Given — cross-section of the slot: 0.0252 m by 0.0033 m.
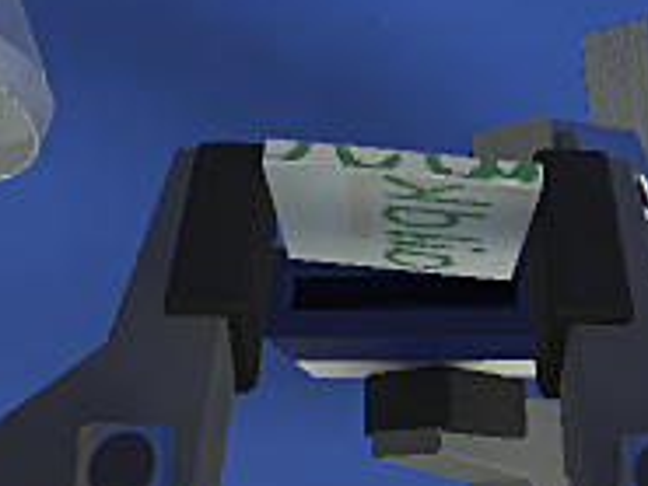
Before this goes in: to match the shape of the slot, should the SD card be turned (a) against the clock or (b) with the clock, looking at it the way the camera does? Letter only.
a
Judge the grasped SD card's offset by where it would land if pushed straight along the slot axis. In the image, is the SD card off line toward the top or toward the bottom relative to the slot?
Toward the top
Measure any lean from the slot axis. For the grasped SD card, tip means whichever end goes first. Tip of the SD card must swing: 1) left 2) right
2
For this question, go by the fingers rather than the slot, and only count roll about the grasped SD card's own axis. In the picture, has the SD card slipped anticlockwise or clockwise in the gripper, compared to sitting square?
clockwise
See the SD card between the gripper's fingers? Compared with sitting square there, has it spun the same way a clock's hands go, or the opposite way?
It has spun the same way as a clock's hands, by 4°.
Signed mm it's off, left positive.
-0.8 mm
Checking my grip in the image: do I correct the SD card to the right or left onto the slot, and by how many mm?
Left, 0.8 mm
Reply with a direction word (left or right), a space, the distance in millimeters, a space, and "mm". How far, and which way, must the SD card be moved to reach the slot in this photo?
left 0.8 mm
